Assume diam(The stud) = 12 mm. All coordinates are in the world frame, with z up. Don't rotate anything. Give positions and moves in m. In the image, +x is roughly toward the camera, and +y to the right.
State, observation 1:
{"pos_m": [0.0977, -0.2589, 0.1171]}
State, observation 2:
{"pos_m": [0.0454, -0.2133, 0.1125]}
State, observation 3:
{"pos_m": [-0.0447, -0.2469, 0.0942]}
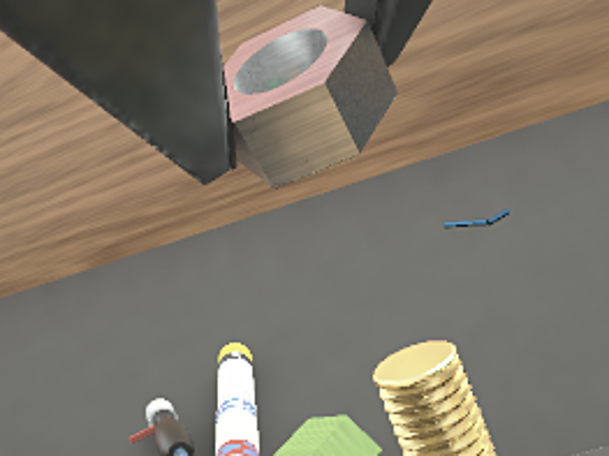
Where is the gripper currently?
[-0.0447, -0.2469, 0.0942]
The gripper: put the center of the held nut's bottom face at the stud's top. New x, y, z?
[-0.0408, -0.2458, 0.0621]
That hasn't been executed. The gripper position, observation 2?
[0.0454, -0.2133, 0.1125]
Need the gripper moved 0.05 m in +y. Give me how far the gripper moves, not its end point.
[0.0000, 0.0500, 0.0000]
